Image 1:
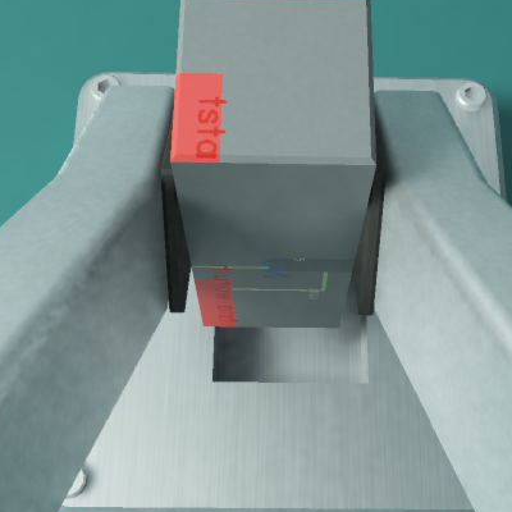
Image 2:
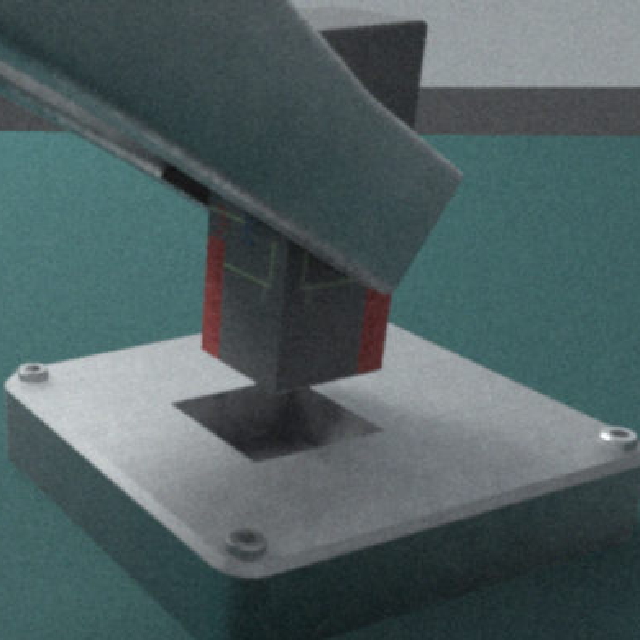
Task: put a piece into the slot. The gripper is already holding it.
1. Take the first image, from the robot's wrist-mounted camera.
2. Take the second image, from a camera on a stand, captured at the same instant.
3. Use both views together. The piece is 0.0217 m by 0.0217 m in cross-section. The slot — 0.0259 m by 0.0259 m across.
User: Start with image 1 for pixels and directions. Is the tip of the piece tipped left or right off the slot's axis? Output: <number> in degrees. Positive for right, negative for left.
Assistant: 0
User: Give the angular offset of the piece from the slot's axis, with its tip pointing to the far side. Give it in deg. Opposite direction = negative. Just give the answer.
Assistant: 0
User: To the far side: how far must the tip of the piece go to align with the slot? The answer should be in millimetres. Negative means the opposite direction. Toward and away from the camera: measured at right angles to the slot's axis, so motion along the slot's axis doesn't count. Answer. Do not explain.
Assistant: -4.5
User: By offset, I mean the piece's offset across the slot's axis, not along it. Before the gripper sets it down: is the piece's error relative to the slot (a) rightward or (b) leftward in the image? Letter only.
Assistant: b
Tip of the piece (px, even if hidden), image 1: (272, 265)
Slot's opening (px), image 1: (290, 309)
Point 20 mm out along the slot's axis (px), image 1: (294, 264)
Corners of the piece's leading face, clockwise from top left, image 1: (212, 208), (333, 210), (335, 325), (207, 324)
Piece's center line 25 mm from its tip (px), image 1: (273, 198)
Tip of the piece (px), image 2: (289, 361)
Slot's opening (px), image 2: (274, 416)
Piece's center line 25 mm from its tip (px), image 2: (302, 218)
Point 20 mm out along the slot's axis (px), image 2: (284, 305)
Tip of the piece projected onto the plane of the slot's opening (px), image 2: (285, 404)
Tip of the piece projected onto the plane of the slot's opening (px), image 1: (272, 283)
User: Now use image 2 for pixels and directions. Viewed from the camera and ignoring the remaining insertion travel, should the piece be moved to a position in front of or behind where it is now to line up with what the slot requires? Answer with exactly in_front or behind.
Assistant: in_front
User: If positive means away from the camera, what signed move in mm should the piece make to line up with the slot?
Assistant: -5.5 mm
